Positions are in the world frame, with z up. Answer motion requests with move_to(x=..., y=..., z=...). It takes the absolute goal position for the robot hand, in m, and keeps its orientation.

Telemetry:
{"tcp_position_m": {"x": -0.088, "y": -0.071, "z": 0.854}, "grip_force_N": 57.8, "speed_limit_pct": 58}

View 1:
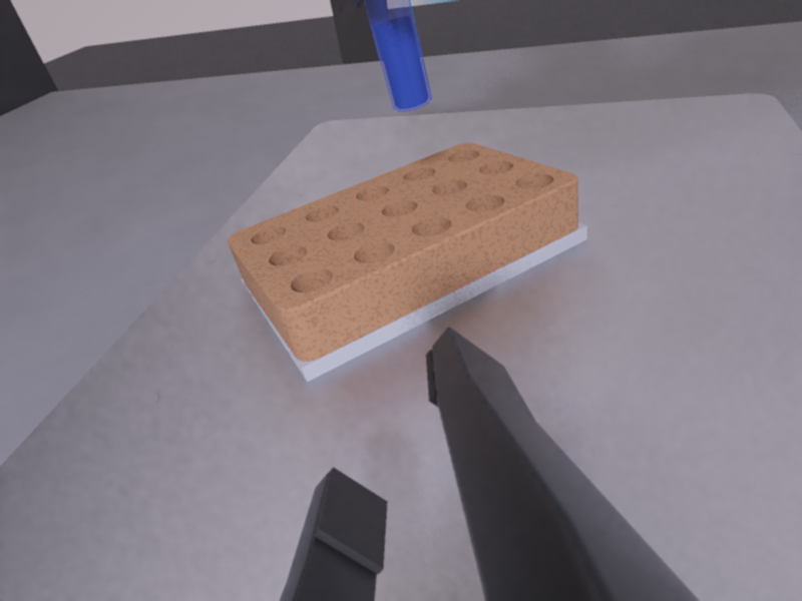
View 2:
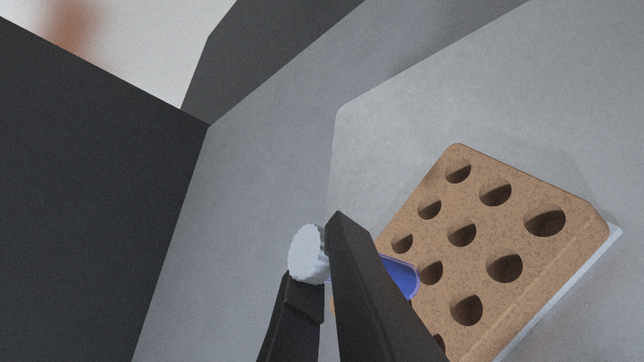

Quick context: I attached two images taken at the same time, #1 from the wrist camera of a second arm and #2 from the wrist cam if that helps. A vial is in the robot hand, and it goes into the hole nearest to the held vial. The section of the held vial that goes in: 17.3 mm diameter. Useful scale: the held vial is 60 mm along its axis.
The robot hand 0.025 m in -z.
move_to(x=-0.088, y=-0.071, z=0.829)
